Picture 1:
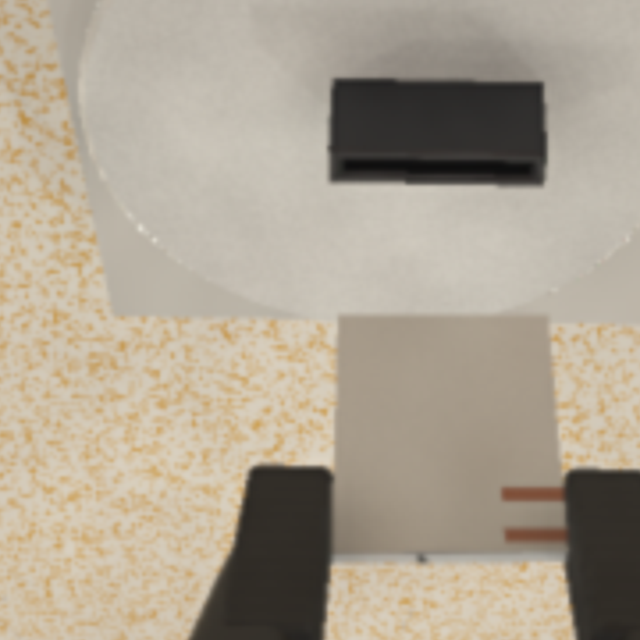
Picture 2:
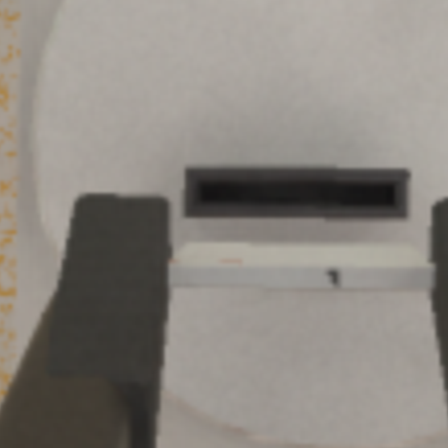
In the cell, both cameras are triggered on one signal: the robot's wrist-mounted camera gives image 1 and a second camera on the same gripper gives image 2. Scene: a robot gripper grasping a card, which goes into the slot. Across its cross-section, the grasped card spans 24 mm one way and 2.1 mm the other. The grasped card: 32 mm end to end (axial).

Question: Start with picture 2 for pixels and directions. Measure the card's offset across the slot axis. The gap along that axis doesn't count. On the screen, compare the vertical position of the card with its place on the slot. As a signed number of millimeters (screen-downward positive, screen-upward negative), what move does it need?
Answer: -5 mm

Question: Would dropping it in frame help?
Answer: No
